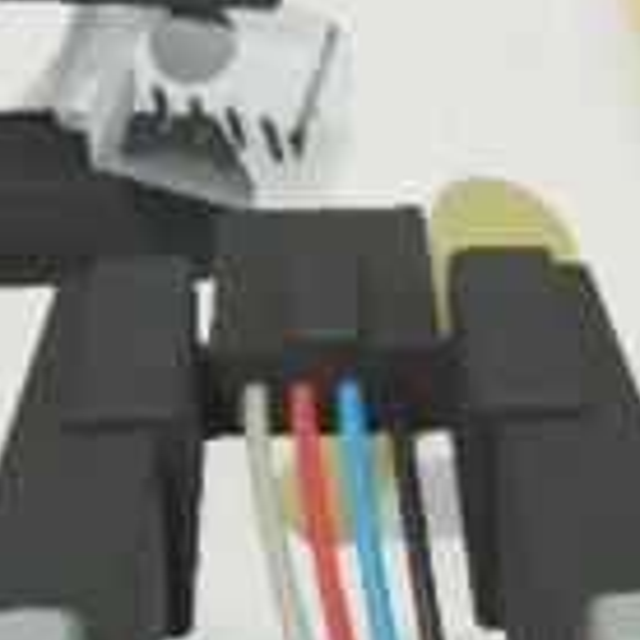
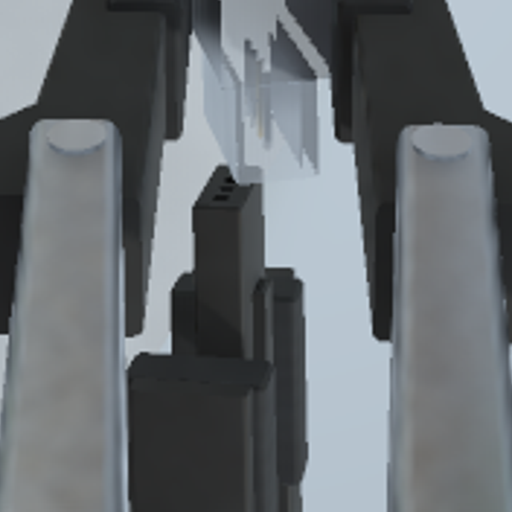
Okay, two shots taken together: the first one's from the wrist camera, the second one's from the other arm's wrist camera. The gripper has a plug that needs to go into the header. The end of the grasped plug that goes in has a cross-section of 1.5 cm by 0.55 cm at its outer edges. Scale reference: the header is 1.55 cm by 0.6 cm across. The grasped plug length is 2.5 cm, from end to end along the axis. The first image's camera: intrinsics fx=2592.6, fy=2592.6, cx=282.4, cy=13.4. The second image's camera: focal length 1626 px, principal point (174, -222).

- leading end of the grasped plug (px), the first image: (321, 241)
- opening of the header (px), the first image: (225, 149)
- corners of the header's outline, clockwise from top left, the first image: (140, 84), (336, 142), (308, 213), (114, 157)
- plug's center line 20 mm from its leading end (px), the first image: (325, 360)
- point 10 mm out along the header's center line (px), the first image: (241, 201)
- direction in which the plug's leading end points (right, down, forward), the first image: [0.00, -0.30, 0.95]
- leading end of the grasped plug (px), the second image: (228, 184)
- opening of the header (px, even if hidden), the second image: (258, 144)
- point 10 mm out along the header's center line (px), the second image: (260, 230)
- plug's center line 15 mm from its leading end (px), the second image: (232, 315)
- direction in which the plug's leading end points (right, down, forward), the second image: [-0.03, -1.00, -0.07]
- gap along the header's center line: 7.9 mm
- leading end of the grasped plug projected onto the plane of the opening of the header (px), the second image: (226, 118)
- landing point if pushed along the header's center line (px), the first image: (306, 199)
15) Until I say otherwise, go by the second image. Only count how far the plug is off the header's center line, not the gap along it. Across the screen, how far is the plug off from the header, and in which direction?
3.4 mm to the left
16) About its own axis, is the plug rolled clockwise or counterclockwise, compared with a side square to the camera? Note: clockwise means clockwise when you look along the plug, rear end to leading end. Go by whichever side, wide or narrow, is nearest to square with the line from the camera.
counterclockwise
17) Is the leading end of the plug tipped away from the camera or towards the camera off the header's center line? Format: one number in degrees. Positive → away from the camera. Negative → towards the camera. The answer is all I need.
8
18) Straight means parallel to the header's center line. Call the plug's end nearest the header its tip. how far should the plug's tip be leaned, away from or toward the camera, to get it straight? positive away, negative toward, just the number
-8°
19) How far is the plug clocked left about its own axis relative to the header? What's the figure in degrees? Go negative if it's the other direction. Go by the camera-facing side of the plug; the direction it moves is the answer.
22
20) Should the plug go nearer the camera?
Yes
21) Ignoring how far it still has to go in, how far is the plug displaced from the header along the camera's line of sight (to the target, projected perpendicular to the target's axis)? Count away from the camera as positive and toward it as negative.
+6.7 mm
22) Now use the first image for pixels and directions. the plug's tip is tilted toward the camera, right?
no
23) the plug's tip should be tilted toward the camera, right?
yes
